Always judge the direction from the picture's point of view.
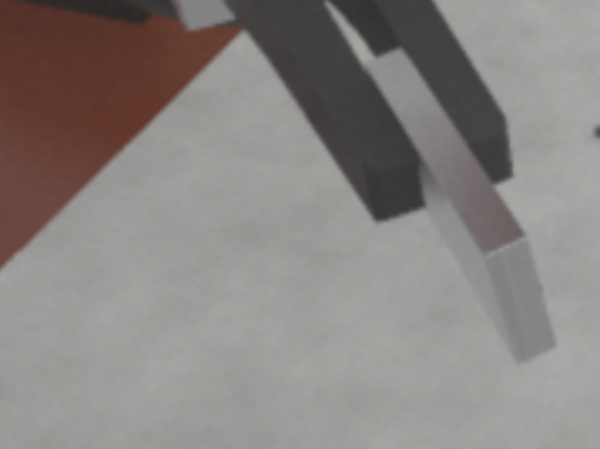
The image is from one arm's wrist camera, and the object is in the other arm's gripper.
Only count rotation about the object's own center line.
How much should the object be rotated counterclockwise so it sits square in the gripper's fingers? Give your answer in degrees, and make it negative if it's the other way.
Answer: -6.4
